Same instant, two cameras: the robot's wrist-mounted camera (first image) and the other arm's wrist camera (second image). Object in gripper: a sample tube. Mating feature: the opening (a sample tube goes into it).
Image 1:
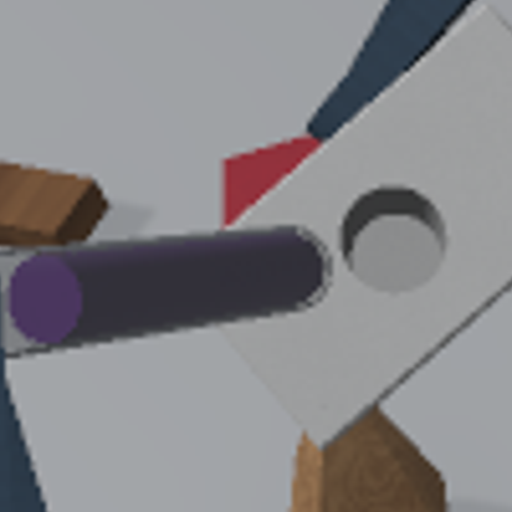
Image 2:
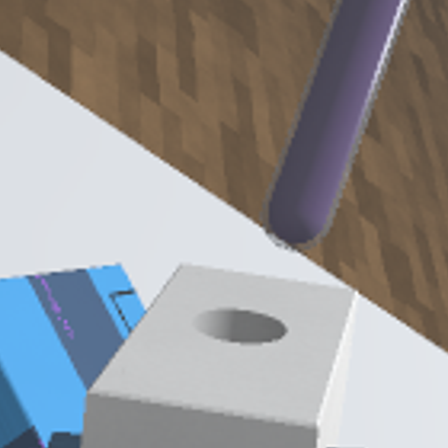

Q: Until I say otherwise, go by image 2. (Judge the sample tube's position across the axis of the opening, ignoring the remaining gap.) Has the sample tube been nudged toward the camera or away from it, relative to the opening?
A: Away from it

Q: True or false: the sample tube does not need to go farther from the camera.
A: True

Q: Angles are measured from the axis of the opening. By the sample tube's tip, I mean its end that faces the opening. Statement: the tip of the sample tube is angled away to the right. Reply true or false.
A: false

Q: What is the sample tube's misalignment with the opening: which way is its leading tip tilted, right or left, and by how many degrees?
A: Left, 13 degrees

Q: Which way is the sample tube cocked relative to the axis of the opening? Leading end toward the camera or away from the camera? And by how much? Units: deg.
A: toward, 20°
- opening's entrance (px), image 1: (393, 239)
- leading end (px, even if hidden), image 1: (308, 266)
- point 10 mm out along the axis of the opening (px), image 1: (392, 233)
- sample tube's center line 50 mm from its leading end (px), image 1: (48, 298)
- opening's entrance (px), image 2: (239, 325)
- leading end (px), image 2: (284, 248)
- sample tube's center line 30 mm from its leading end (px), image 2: (365, 21)
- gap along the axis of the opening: 7 mm
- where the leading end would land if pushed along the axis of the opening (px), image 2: (277, 306)
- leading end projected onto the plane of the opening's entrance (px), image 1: (311, 269)

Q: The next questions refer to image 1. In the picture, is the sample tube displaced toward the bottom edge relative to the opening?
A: Yes

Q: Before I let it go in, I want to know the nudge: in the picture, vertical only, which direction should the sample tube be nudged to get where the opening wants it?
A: Up

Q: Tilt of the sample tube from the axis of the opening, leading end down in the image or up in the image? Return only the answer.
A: up

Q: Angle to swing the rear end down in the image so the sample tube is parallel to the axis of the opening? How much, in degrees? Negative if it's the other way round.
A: -6
